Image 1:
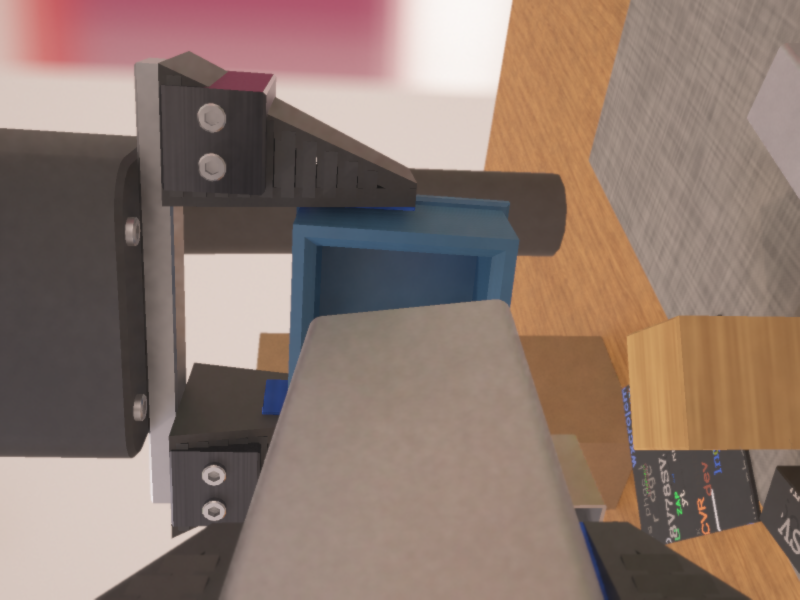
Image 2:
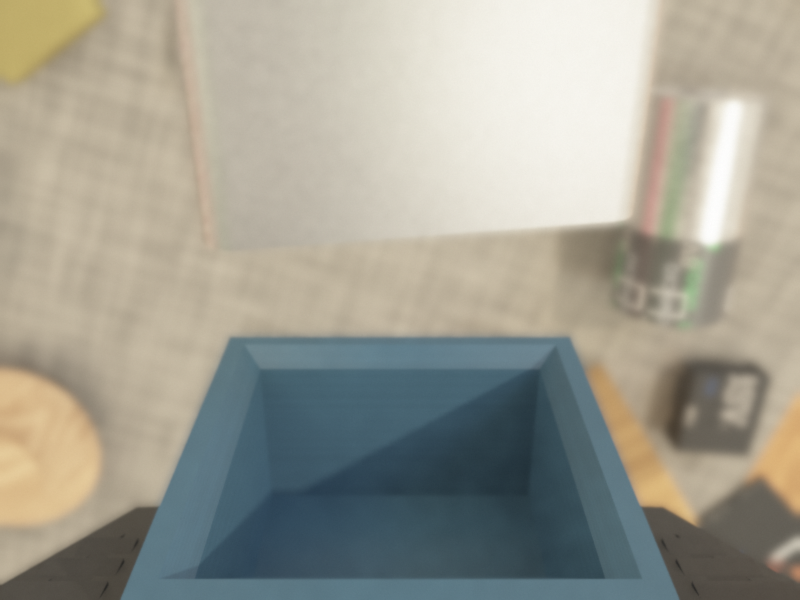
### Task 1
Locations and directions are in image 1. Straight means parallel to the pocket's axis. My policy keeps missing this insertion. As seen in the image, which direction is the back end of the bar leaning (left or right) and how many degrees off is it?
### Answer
Left, 2 degrees

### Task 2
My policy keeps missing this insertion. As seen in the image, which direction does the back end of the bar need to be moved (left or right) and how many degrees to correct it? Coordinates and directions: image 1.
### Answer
Right, 2 degrees

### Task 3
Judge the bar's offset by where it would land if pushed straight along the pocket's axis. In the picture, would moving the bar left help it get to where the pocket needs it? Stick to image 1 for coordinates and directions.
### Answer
Yes

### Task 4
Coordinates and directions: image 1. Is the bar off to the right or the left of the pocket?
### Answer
It's off to the right.

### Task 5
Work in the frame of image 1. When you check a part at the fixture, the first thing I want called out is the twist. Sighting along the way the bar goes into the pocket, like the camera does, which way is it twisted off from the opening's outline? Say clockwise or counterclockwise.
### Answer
counterclockwise

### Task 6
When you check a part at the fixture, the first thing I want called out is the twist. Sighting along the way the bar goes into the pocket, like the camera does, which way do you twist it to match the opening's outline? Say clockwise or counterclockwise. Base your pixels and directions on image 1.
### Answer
clockwise
